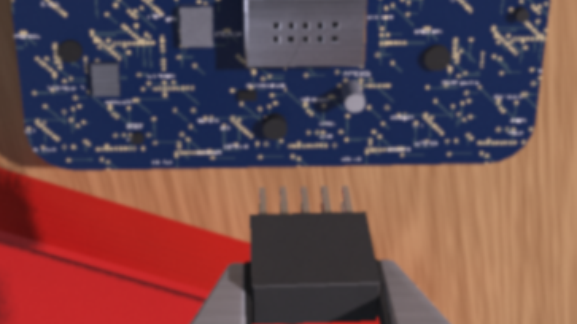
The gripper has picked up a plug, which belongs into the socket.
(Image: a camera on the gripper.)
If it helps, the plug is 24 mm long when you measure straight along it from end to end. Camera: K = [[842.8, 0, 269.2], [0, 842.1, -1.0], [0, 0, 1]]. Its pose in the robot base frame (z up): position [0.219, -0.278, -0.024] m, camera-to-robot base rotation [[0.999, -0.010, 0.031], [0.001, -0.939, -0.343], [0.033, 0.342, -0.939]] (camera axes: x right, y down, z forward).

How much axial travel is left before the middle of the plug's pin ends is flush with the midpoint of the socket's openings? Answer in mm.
62 mm
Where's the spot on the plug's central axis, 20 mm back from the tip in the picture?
(313, 286)
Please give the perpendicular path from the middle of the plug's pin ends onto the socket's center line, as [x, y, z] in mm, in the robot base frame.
[4.9, 4.6, 0.0]
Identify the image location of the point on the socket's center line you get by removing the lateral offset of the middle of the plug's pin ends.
(332, 172)
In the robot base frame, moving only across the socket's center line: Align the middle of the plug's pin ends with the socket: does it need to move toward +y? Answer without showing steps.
yes
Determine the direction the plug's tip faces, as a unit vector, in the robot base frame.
[-0.01, 0.13, -0.99]
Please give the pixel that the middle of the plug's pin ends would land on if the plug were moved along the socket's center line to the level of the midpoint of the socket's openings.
(285, 50)
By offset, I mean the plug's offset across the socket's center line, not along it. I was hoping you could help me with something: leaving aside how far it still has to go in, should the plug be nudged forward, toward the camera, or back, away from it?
forward
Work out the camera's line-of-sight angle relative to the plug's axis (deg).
40.8°
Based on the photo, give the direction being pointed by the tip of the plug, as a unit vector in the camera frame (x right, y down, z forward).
[-0.04, -0.46, 0.89]
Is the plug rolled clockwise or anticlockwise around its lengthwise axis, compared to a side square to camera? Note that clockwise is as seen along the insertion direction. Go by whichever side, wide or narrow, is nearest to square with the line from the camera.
clockwise
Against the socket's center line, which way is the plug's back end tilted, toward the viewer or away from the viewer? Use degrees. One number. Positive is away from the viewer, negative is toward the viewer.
7.3
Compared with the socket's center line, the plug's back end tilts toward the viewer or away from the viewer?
away
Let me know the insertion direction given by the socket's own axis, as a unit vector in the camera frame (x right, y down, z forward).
[-0.03, -0.34, 0.94]
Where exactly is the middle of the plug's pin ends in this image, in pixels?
(303, 196)
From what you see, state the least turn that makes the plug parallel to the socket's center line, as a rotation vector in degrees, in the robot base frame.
[-7, 0, 0]
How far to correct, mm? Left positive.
-6 mm
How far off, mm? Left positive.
6 mm
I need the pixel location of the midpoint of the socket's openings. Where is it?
(305, 32)
